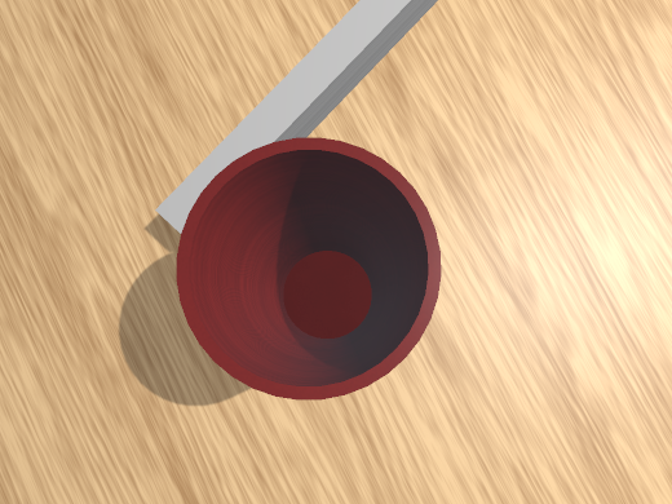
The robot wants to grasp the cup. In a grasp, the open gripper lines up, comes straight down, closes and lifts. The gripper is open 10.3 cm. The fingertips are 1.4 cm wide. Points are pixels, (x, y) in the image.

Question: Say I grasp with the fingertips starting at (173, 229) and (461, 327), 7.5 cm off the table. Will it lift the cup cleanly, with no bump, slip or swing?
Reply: Yes
